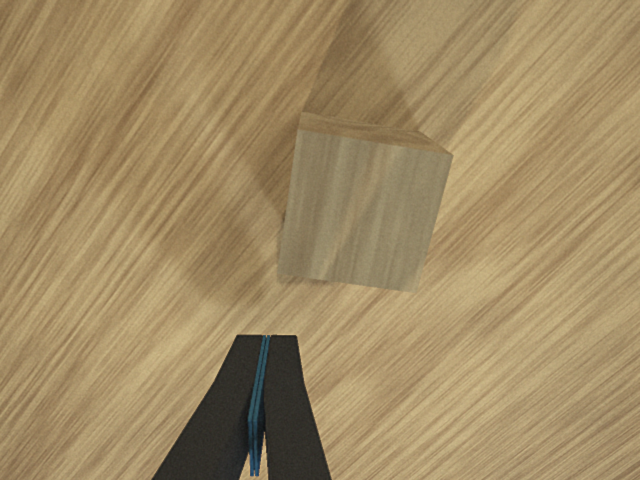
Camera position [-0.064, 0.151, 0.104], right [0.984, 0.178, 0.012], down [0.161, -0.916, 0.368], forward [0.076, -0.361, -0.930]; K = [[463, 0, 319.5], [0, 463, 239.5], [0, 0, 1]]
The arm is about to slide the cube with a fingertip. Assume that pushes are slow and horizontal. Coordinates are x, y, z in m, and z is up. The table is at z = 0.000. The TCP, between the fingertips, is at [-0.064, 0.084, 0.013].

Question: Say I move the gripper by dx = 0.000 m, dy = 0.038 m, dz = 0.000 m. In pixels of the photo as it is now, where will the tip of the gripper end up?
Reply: [293, 208]

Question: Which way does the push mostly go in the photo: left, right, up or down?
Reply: up

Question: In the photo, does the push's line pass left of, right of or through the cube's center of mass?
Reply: Left of it

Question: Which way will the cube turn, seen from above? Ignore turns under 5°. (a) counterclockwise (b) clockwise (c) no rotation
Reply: b

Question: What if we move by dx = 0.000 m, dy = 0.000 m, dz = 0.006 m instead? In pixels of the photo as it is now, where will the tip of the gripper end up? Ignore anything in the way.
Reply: [264, 376]

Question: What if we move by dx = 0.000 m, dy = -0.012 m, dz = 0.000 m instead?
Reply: [260, 399]

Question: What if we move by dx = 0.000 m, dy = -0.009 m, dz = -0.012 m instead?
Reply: [266, 359]
